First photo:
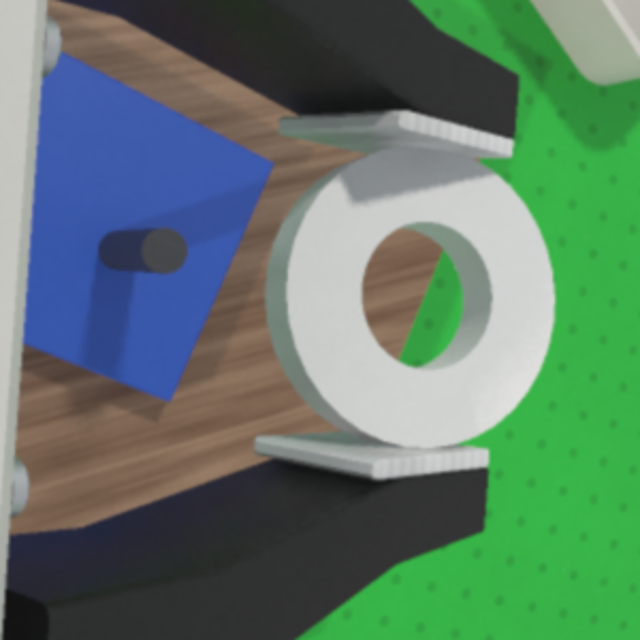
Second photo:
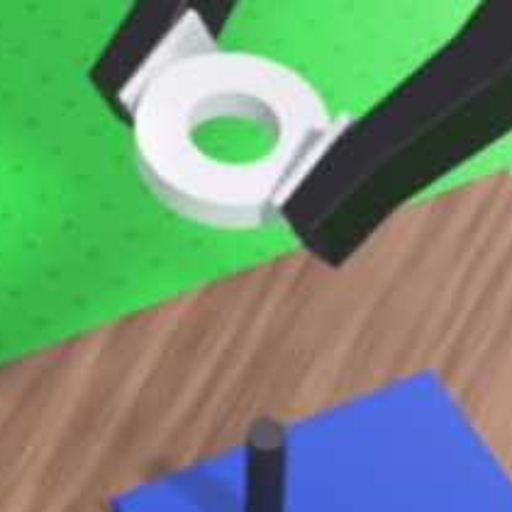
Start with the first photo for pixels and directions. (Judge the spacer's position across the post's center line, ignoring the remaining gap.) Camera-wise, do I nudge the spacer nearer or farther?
nearer
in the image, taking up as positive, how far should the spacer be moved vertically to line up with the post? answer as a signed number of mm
+5.7 mm
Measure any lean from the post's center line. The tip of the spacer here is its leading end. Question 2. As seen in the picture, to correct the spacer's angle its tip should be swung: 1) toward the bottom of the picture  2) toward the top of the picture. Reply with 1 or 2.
2
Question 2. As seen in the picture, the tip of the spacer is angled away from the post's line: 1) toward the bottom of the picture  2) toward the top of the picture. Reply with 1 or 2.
1
